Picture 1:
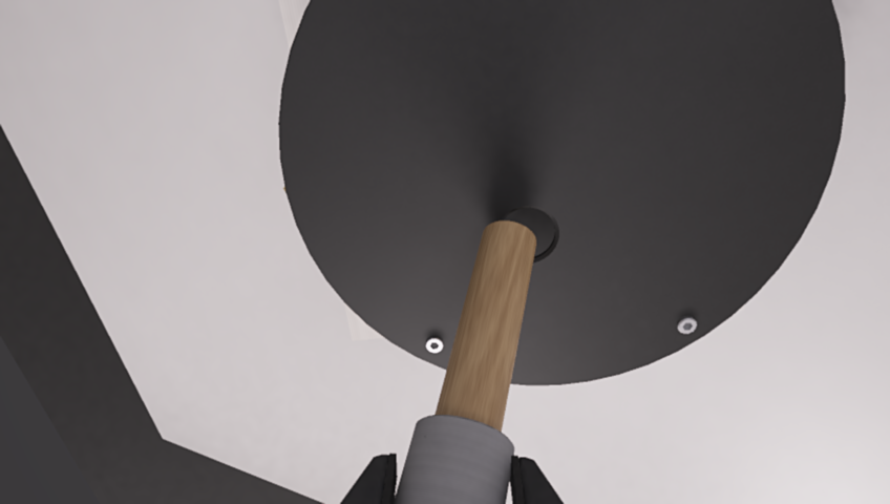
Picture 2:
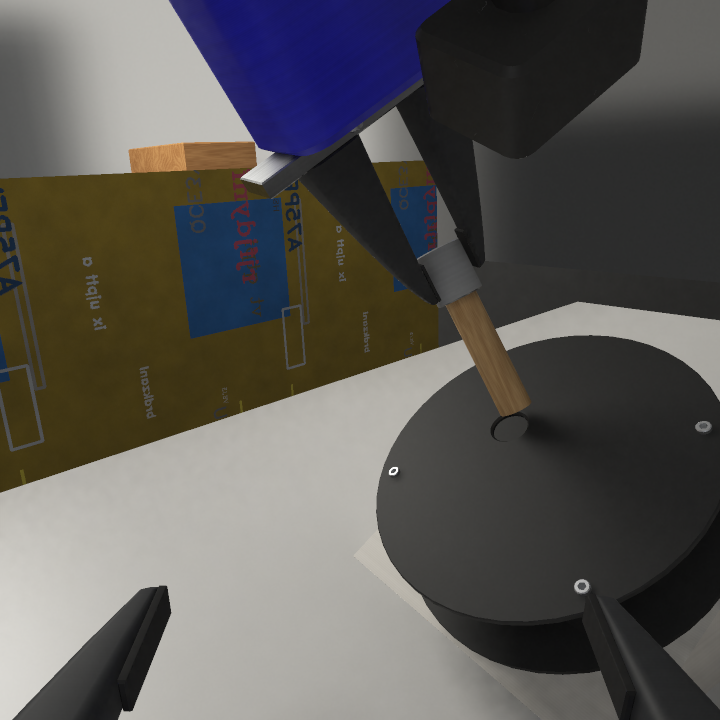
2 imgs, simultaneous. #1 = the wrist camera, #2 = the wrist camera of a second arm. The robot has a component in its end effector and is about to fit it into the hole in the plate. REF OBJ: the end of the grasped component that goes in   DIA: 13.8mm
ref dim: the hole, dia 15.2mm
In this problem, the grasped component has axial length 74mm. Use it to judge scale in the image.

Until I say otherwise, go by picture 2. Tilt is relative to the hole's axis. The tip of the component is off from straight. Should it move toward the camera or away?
away
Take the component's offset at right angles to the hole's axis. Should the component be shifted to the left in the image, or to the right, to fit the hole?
It should be shifted to the left.
